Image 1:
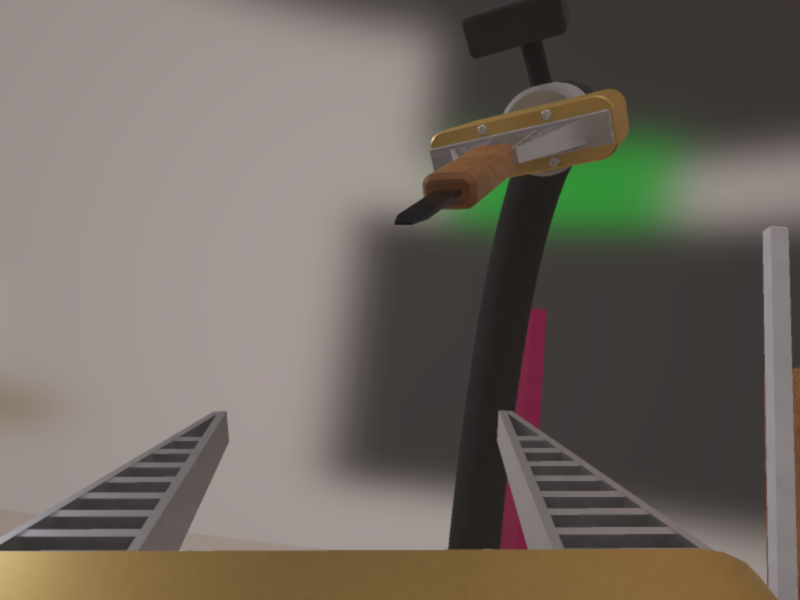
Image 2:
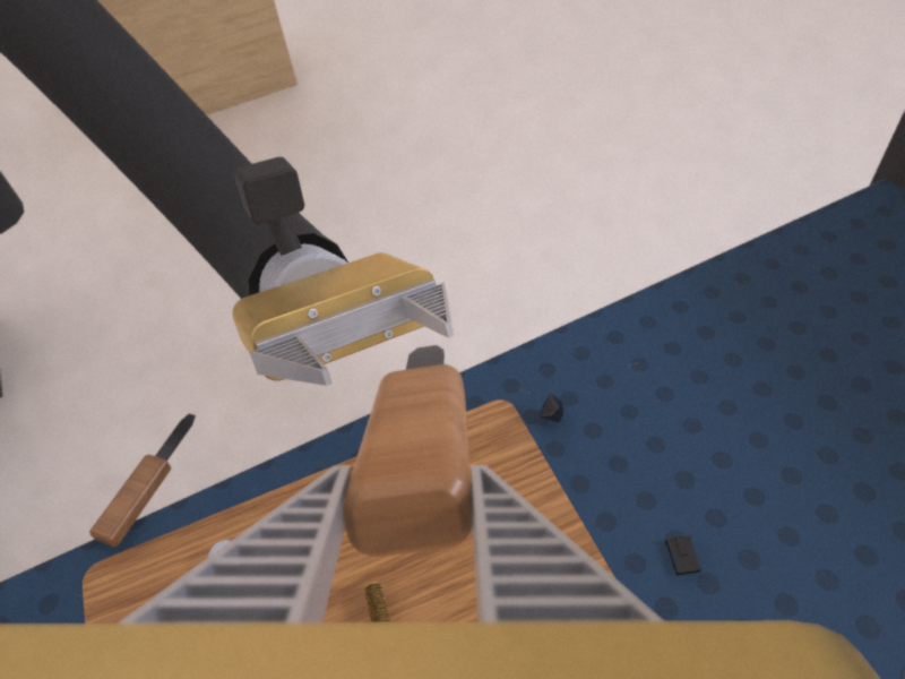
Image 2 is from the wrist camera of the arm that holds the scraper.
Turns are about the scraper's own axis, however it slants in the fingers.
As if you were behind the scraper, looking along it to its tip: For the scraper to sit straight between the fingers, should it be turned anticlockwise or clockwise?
Clockwise

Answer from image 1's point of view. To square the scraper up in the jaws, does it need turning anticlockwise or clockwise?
Anticlockwise

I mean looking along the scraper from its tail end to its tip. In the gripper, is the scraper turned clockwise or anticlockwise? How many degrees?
9° anticlockwise

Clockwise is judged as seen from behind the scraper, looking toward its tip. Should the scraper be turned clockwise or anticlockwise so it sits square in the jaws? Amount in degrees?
9° clockwise
